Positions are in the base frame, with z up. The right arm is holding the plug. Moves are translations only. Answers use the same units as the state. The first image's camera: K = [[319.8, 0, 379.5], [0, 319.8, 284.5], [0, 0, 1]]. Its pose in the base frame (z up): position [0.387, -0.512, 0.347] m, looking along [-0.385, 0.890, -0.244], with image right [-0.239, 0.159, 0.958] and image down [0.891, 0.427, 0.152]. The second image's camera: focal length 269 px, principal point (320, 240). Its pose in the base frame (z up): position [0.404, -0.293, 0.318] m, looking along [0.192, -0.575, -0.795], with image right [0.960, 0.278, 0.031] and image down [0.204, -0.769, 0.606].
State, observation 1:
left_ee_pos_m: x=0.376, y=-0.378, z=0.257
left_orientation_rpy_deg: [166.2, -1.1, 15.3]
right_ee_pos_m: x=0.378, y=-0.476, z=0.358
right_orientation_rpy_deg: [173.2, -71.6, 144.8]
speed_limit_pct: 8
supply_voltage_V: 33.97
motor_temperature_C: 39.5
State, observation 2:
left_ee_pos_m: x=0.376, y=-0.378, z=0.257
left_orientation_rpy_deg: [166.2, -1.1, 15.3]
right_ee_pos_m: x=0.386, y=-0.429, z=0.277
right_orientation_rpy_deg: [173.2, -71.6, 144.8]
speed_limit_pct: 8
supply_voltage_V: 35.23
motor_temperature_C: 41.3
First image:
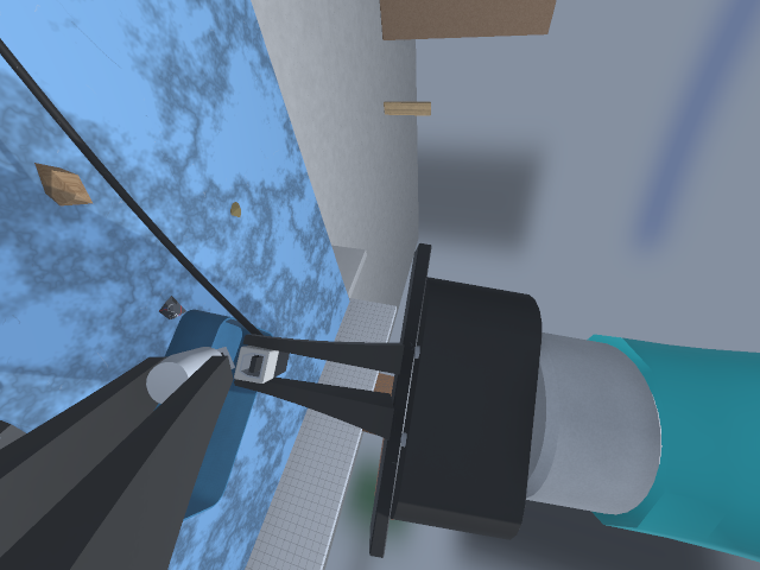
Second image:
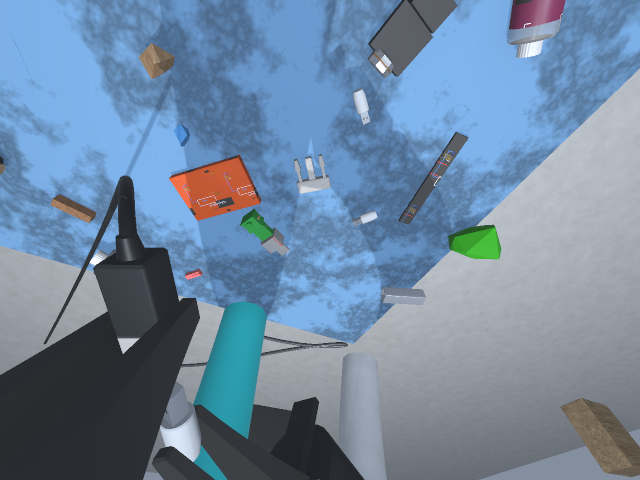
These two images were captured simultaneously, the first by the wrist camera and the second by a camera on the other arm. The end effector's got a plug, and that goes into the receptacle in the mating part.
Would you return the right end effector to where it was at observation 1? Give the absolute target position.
x=0.378, y=-0.476, z=0.358

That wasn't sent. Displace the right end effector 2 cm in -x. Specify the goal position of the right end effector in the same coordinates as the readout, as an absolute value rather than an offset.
x=0.366, y=-0.429, z=0.277

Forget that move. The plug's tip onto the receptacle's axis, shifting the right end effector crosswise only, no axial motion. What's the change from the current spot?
x=0.002, y=0.002, z=0.004

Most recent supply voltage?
35.23 V
